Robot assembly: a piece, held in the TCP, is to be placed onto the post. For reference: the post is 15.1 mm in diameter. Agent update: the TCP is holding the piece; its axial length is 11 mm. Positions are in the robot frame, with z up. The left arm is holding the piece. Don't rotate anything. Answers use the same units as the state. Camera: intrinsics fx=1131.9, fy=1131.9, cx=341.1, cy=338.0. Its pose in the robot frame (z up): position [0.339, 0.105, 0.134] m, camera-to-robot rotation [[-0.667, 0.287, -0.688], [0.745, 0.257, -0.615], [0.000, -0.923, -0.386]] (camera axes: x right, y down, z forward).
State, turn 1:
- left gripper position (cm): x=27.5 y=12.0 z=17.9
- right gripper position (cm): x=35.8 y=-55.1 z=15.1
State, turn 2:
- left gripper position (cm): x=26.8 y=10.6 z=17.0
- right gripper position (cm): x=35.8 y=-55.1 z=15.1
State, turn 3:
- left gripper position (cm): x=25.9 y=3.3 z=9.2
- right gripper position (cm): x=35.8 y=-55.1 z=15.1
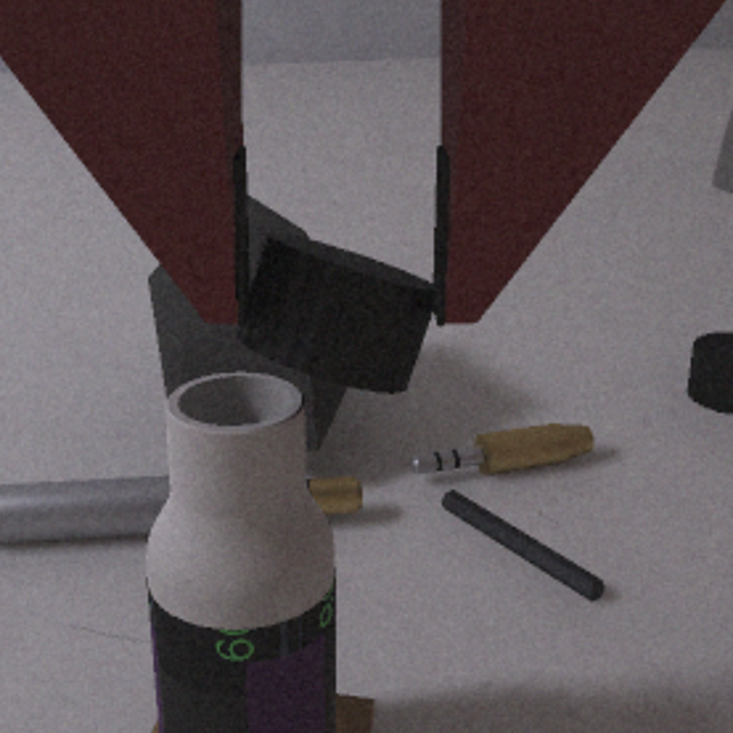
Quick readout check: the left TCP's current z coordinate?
9.2
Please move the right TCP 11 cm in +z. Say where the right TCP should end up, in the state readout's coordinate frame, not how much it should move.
x=35.8 y=-55.1 z=26.1
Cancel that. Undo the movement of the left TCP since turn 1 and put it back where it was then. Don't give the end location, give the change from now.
x=1.6 y=8.7 z=8.7
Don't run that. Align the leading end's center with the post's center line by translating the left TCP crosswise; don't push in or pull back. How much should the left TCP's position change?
x=0.6 y=-0.7 z=0.0
